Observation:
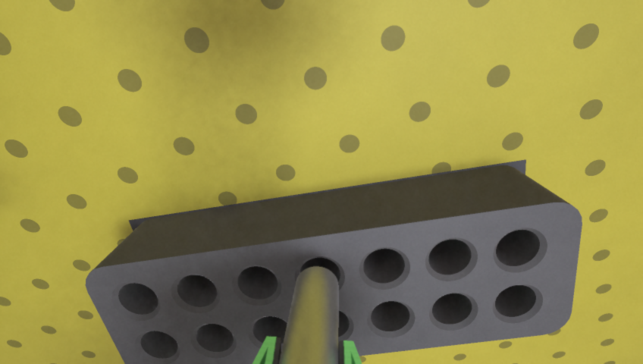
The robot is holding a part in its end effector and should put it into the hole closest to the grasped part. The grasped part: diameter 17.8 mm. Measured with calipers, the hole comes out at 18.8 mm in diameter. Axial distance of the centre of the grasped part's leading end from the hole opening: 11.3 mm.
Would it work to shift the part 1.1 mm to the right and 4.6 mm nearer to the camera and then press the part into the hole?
No. That move goes the wrong way. Swing the part's rear end 2 degrees to the right and 5 degrees further from the camera, pivoting on its tip. Move the part 1.1 mm to the right and 4.6 mm further from the camera. Then push it straight in.

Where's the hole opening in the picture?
(319, 277)

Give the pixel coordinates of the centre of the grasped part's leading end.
(317, 285)

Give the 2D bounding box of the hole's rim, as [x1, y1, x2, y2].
[299, 260, 340, 294]

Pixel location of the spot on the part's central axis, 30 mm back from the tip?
(311, 337)

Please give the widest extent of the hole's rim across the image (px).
41 px

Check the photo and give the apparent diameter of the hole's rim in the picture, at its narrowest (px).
34 px

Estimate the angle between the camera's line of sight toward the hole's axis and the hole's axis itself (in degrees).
37 degrees

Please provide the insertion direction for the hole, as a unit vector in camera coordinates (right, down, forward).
[0.01, -0.37, 0.93]

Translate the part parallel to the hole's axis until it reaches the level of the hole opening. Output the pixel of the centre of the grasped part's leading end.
(317, 268)
